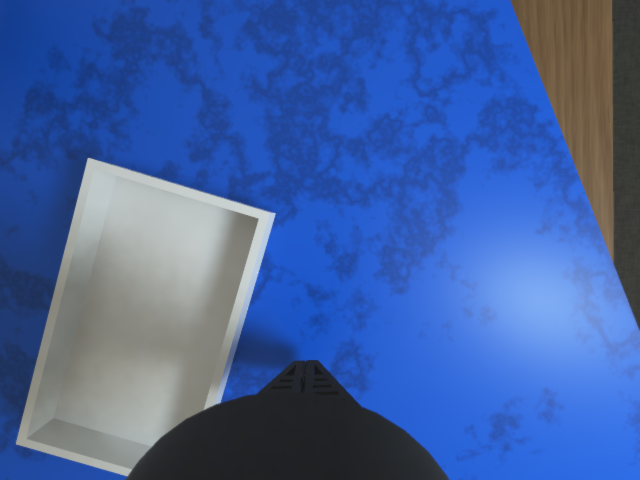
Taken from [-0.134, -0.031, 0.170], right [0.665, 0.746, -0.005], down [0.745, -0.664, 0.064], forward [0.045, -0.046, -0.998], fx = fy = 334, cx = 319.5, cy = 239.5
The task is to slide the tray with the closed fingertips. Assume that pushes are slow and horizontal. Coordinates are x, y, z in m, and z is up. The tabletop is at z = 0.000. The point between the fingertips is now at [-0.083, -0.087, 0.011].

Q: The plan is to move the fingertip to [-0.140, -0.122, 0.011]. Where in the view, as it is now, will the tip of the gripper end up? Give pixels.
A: [173, 334]

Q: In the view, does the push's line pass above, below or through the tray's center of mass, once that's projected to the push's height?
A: Through it

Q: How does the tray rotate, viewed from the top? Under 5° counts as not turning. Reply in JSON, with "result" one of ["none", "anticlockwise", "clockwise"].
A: {"result": "none"}
